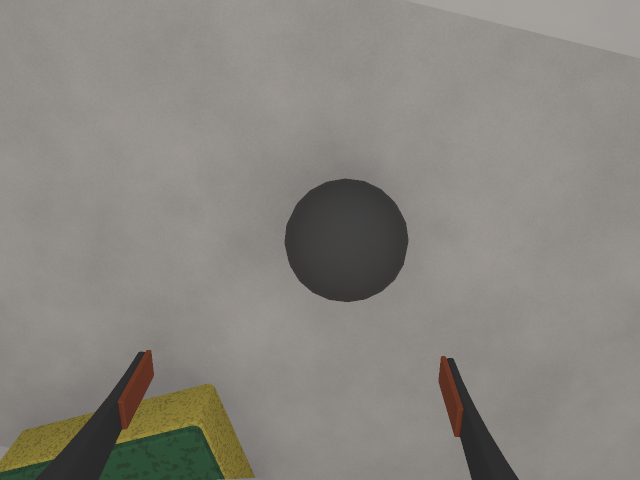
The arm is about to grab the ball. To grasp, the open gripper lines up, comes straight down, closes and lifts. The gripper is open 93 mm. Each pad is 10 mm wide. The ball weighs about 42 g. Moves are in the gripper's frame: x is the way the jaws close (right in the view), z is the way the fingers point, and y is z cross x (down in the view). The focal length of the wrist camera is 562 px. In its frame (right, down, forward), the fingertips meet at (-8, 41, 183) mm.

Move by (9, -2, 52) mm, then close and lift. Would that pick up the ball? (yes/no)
no
